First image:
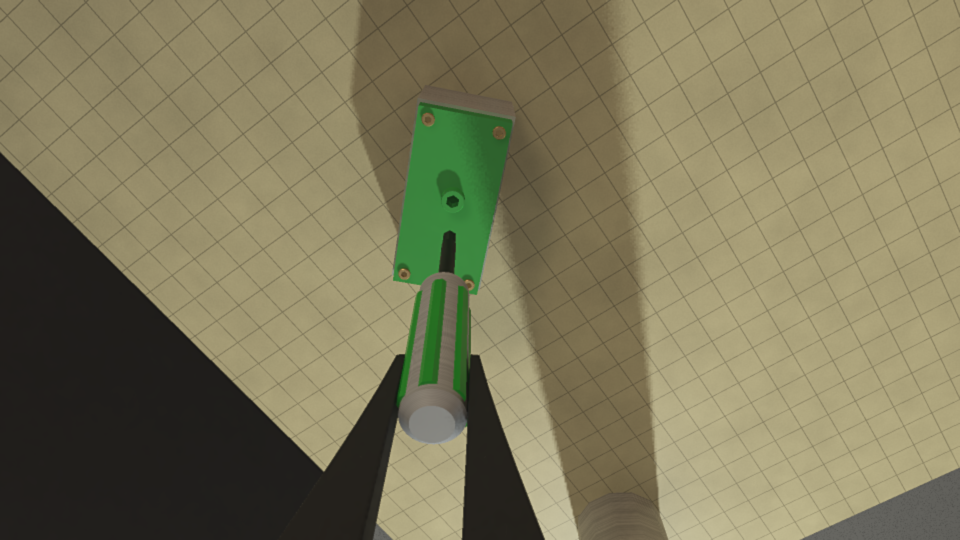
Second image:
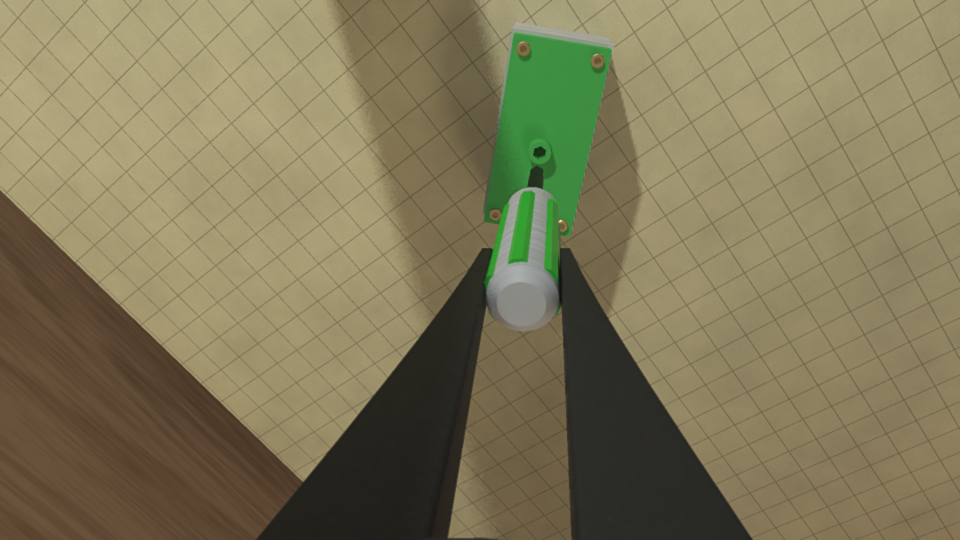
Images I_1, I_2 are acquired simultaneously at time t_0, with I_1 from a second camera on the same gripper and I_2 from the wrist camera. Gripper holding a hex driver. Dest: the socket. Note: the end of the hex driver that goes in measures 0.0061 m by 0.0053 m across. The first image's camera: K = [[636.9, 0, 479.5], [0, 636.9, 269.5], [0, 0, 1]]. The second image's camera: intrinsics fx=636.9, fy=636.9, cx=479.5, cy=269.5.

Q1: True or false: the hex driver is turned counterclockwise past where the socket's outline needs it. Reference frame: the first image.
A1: True
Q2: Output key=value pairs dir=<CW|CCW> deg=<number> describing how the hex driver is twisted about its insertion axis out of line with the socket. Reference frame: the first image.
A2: dir=CCW deg=10.8
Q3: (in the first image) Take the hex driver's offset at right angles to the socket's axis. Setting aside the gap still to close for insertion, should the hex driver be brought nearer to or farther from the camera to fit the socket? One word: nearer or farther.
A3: nearer
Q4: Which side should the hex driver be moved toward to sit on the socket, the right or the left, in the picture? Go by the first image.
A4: left
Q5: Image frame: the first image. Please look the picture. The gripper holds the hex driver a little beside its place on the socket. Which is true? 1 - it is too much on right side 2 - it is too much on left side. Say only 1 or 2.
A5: 1
